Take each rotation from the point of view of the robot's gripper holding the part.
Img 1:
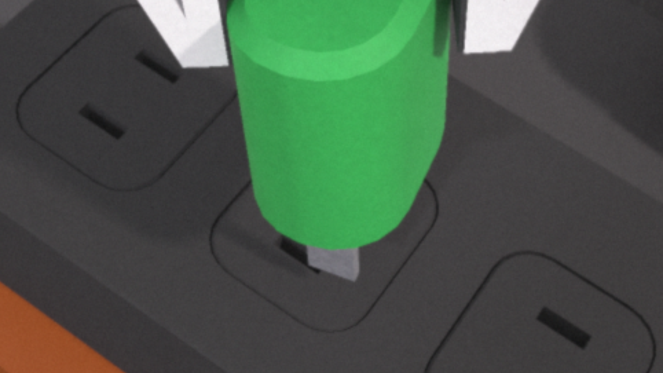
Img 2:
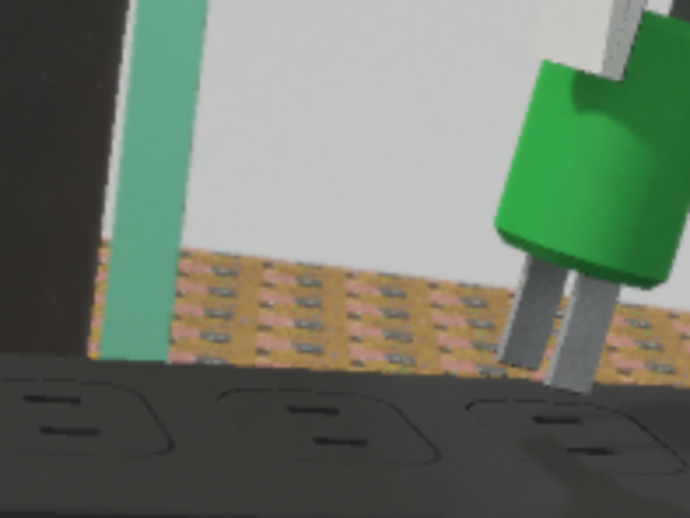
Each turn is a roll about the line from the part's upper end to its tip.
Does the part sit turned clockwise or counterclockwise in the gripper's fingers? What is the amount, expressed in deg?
25° clockwise
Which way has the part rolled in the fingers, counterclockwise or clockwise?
Clockwise
